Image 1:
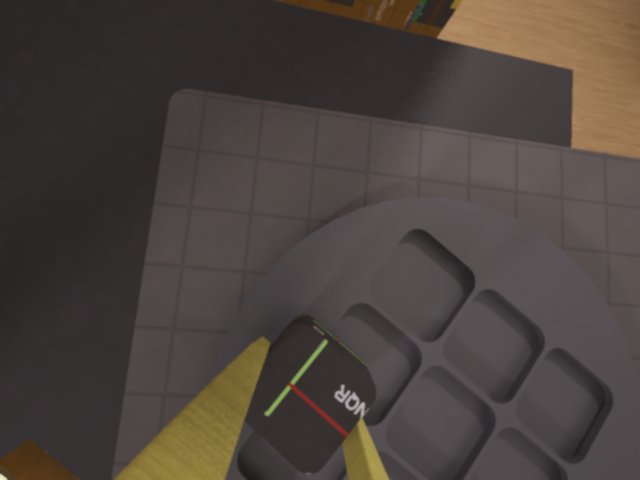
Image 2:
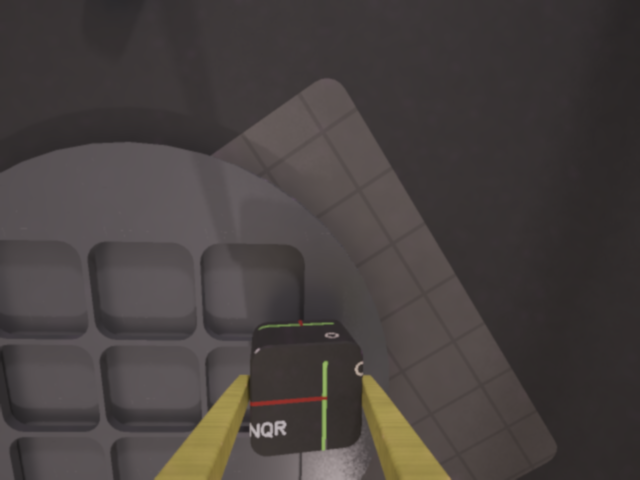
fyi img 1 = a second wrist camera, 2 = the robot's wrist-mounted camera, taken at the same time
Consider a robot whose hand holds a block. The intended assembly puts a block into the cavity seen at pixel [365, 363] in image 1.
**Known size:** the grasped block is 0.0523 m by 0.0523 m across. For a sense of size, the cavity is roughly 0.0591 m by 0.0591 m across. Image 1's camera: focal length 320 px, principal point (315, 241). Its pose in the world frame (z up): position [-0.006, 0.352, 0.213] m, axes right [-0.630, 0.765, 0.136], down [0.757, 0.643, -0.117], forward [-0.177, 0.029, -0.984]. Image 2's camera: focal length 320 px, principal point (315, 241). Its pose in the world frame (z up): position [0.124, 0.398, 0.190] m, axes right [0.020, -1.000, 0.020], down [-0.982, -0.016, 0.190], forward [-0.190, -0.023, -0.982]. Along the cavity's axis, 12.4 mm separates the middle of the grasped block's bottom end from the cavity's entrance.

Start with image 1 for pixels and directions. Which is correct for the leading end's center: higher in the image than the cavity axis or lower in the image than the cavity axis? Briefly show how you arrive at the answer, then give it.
Leading end at (308, 374), cavity at (365, 363)
Gap along the axis ≈ 12.4 mm
Pushed straight in, it lands at (306, 368)
Its miss has a component of 3.1 px down in the image
Scale that way ≈ 1.7 px/mm
Offset = 3.1 / 1.7 = 1.8 mm
So: Lower
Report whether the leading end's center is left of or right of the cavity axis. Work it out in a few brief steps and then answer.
Leading end at (308, 374), cavity at (365, 363)
Gap along the axis ≈ 12.4 mm
Pushed straight in, it lands at (306, 368)
Its miss has a component of 59.8 px left
Scale that way ≈ 1.61 px/mm
Offset = 59.8 / 1.61 = 37.1 mm
So: Left
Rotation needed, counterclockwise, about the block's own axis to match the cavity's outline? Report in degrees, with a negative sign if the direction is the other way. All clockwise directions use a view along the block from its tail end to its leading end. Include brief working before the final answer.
Across its leading end, its midline runs from (274, 345) to (343, 405)
Matched to the cavity, that would run from (274, 345) to (343, 405)
So it's rolled about 0°
So: 0
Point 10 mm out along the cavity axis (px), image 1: (370, 367)
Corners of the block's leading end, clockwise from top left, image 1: (302, 310), (372, 369), (314, 442), (246, 380)
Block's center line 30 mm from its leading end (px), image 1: (304, 393)
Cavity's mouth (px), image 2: (254, 390)
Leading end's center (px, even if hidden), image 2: (299, 365)
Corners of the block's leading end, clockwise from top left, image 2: (253, 323), (343, 319), (342, 404), (254, 412)
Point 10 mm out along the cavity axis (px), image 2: (252, 401)
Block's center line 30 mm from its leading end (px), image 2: (306, 394)
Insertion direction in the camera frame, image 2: [-0.02, -0.19, 0.98]
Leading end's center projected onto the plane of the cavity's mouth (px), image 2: (300, 353)
